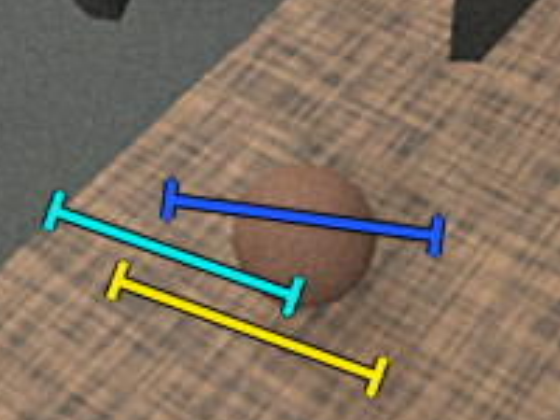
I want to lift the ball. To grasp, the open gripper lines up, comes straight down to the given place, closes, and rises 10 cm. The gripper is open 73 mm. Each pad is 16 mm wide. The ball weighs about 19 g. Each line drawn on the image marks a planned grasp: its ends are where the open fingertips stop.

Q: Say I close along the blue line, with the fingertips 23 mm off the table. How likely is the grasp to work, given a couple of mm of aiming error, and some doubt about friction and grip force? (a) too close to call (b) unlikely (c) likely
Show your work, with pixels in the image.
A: Open fingertips: (169, 199) and (436, 235)
Way in: clear.
The fingers overlap it by 16 mm from their tips.
Width at the pads: 37 mm
Once gripped, the pads press on it about 10° from head-on.
Weight: about 19 g
Center of mass: (304, 236), 3 mm horizontally from the middle of where it's gripped
The pads can hold that.
Answer: c
